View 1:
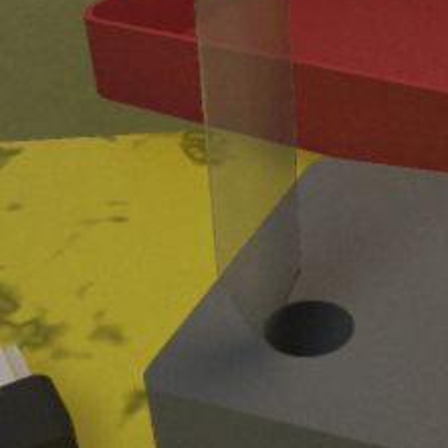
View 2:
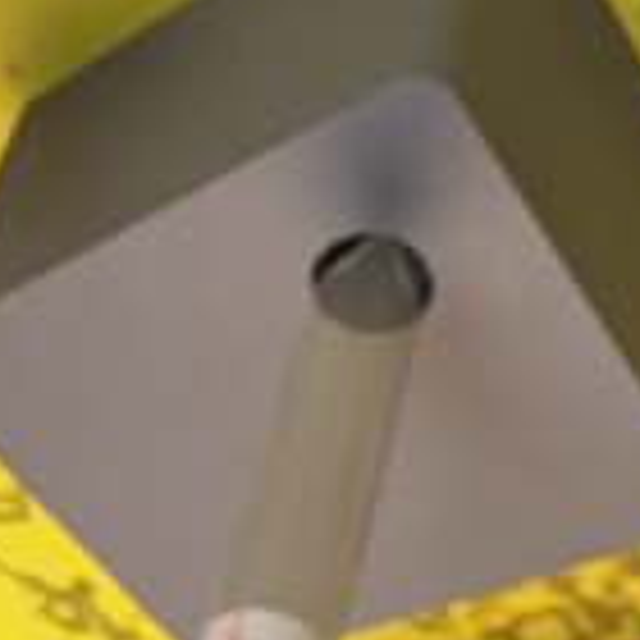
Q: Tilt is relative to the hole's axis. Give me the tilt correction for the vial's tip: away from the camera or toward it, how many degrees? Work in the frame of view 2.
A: Away from the camera, 3°
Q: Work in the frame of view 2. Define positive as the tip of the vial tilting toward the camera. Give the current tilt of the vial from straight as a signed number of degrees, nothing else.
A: 3
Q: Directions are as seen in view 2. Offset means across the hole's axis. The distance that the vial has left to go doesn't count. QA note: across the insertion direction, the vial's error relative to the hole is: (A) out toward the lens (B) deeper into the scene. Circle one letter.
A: A
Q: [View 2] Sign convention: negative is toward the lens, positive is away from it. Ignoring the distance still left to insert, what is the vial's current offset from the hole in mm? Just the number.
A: -6.7
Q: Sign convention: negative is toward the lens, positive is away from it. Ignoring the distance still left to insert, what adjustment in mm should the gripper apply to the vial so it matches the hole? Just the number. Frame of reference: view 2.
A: 6.7
